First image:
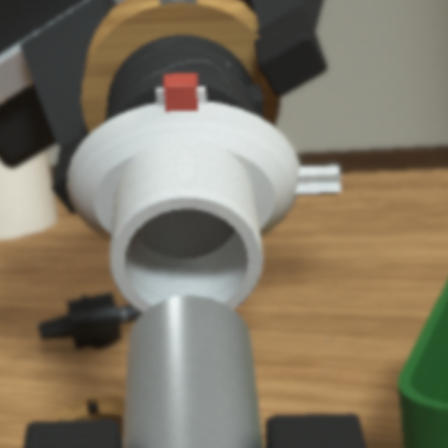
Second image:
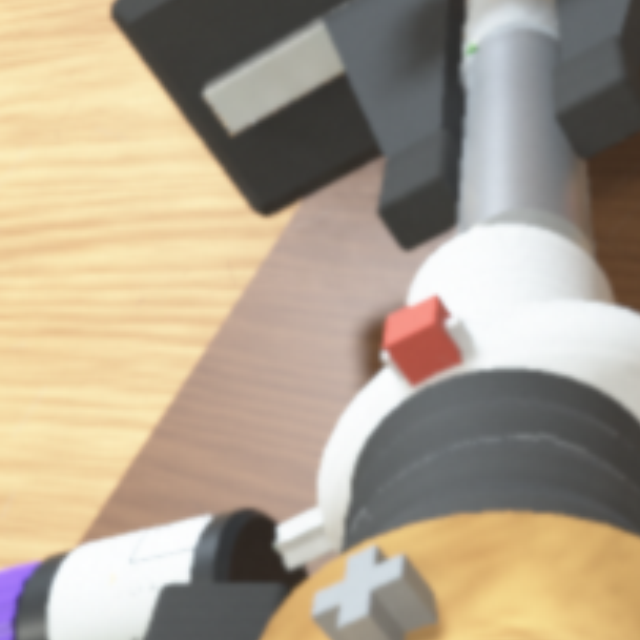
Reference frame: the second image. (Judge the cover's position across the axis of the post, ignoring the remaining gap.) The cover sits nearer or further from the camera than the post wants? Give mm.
Nearer, 3.0 mm.

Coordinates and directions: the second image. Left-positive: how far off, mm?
1.6 mm

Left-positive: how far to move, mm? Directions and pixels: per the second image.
-1.6 mm
